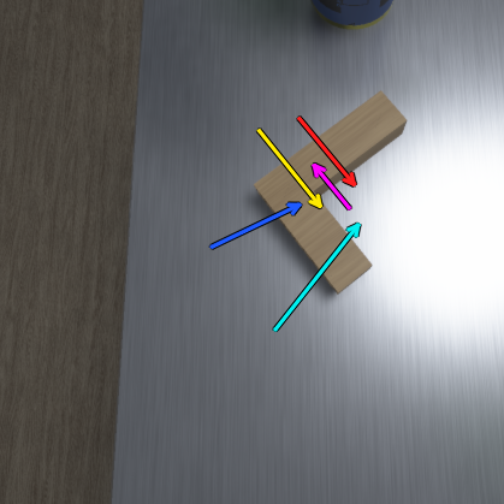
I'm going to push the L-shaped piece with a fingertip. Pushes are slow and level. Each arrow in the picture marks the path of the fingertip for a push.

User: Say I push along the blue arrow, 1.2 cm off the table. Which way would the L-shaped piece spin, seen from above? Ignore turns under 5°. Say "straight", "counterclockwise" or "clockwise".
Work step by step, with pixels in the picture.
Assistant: The push goes from (211, 246) to (299, 204).
In the picture, it goes mostly right.
The center of mass is at (329, 188).
The push's line passes through the center of mass.
Pushing right, through the center of mass, slides it with almost no turn.
Answer: straight
